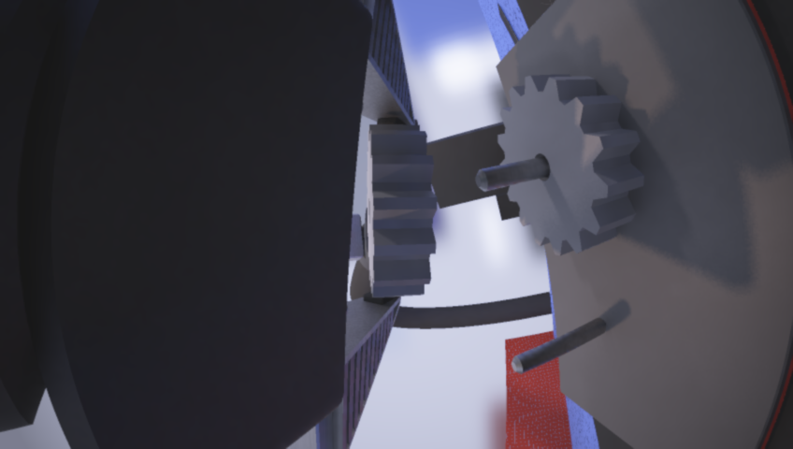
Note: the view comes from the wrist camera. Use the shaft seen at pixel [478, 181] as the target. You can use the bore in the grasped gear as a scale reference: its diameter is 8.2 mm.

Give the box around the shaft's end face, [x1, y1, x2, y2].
[475, 175, 480, 187]
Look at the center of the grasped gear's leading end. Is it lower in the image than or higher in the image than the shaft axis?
Lower
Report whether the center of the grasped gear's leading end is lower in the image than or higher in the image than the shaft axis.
Lower
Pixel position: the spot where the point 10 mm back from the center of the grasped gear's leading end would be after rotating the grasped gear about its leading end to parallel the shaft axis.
(386, 217)
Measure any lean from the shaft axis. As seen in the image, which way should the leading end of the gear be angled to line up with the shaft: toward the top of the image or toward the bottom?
top
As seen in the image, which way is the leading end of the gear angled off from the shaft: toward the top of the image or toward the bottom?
bottom
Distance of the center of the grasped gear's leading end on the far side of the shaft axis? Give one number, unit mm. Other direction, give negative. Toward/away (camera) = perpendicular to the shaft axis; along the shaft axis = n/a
20
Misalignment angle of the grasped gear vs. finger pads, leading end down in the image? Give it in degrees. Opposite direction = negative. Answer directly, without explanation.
-5
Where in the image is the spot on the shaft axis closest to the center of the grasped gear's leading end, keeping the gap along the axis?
(427, 193)
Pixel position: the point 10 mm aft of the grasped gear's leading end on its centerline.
(385, 210)
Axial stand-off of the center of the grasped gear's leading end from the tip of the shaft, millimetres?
15 mm
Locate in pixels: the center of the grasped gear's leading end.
(416, 210)
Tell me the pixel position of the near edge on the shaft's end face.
(480, 180)
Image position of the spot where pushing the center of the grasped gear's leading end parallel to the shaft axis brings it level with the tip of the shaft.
(458, 199)
